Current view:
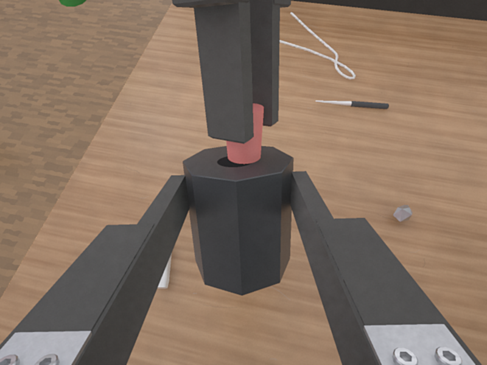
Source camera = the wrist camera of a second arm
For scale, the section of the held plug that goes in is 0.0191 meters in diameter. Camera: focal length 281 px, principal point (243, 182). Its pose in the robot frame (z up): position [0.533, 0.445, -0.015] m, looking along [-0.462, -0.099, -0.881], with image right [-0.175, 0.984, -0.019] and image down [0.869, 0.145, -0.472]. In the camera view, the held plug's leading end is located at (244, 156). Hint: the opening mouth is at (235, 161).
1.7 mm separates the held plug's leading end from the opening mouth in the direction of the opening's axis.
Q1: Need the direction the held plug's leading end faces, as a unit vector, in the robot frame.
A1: [0.52, 0.09, -0.85]
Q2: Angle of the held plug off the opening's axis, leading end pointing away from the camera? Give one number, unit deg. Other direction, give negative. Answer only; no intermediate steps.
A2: 7
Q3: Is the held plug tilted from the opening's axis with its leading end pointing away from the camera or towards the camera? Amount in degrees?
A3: away, 7°
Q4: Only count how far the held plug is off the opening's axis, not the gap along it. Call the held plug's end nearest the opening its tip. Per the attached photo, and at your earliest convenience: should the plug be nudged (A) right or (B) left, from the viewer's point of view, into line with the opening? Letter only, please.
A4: B
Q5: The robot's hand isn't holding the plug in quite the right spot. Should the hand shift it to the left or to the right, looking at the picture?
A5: It should shift it to the left.
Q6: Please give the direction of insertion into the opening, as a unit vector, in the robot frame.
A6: [0.61, 0.13, -0.78]
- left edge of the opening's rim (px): (217, 161)
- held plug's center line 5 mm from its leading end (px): (244, 148)
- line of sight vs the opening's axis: 71°
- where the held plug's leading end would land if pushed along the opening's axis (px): (244, 159)
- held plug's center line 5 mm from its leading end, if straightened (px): (243, 147)
